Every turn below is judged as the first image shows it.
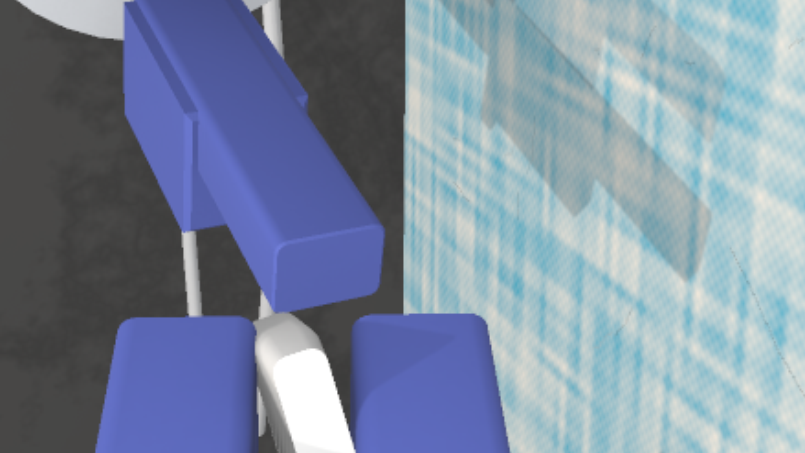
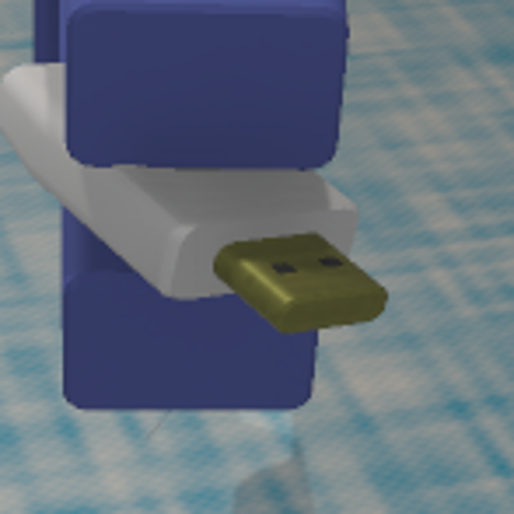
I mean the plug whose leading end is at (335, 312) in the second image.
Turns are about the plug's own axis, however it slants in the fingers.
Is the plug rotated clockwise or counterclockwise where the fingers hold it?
Counterclockwise
